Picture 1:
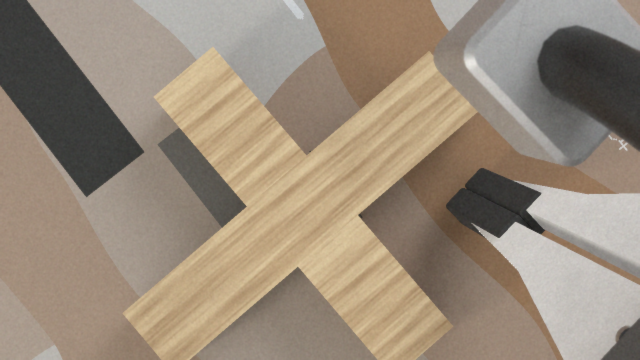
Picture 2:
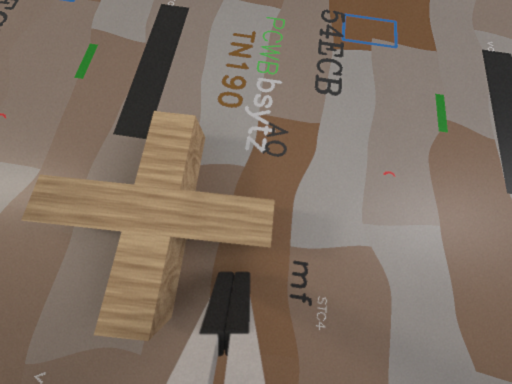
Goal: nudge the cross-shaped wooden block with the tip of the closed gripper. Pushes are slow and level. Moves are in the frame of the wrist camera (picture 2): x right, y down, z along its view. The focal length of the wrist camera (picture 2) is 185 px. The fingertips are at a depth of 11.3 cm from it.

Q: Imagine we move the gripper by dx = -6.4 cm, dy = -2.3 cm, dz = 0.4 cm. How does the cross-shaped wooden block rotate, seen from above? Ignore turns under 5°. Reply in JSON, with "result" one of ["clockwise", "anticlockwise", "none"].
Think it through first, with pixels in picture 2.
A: The push goes from (234, 280) to (134, 240).
In picture 2, it goes mostly left.
The center of mass is at (162, 212).
The push's line passes below the center of mass.
Pushing left, below the center of mass, turns it clockwise.
Answer: {"result": "clockwise"}

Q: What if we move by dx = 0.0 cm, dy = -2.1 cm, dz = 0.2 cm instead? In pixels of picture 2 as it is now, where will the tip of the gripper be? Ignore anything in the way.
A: (234, 244)

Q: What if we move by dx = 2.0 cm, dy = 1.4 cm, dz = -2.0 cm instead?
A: (269, 326)

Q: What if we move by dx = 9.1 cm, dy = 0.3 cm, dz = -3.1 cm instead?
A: (430, 320)
